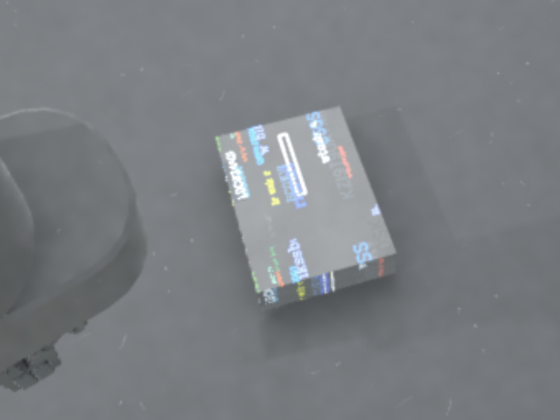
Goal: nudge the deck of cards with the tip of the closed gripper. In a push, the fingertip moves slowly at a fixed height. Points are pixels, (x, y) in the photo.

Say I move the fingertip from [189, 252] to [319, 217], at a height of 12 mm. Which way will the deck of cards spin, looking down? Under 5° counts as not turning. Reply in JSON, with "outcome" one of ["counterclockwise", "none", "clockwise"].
{"outcome": "counterclockwise"}

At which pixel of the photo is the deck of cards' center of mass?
[302, 202]

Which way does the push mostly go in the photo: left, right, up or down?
right
